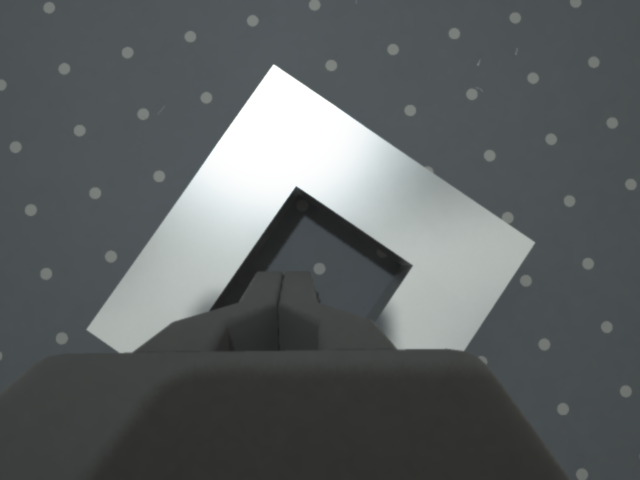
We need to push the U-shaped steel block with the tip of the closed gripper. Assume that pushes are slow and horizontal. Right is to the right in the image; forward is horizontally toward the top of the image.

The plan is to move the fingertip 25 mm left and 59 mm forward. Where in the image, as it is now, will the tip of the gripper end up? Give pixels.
[211, 129]

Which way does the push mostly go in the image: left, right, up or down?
up

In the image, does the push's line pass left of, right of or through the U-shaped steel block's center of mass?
Left of it

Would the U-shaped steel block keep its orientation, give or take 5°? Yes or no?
No
